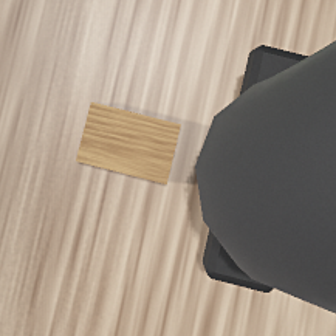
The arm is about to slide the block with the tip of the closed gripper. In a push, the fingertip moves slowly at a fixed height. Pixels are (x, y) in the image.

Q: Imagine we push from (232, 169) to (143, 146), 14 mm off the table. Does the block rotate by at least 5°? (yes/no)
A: no
